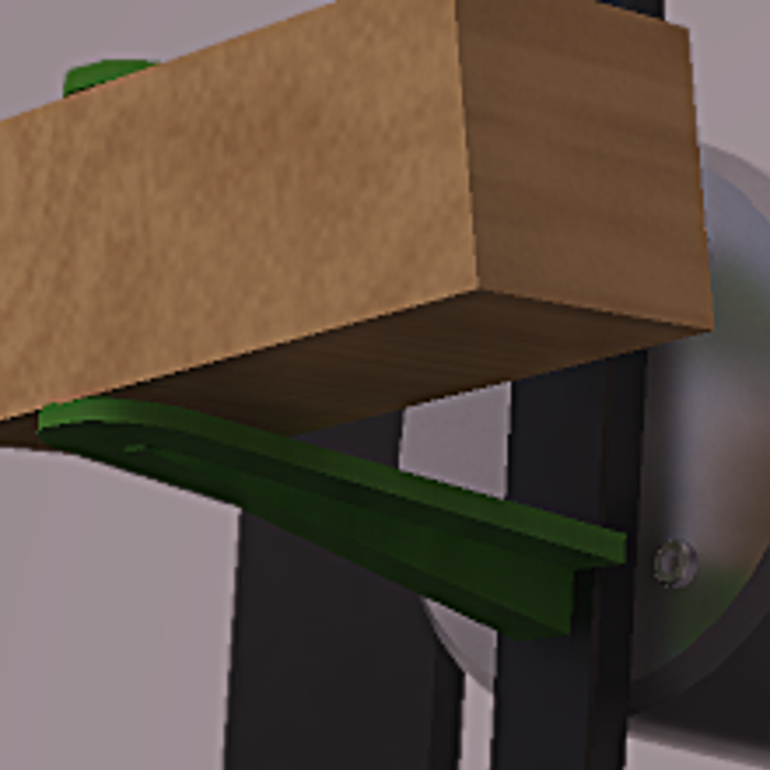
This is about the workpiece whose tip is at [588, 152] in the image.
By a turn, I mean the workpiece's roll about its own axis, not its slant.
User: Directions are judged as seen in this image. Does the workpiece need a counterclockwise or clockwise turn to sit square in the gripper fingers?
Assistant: clockwise
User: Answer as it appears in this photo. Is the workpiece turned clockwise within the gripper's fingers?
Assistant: no
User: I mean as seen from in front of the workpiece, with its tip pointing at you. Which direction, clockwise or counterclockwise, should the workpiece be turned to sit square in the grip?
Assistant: clockwise
